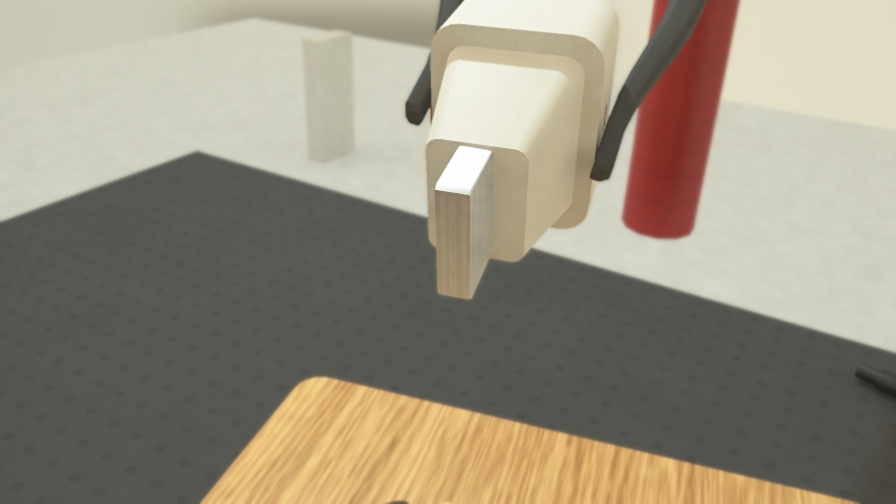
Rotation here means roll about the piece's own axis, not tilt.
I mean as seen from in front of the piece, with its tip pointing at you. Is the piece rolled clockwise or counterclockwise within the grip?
counterclockwise
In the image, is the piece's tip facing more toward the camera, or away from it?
toward
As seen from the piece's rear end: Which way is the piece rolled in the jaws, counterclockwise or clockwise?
clockwise
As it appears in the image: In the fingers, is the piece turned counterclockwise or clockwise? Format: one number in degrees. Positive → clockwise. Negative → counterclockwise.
-10
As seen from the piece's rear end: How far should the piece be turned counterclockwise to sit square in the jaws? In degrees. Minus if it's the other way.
+10
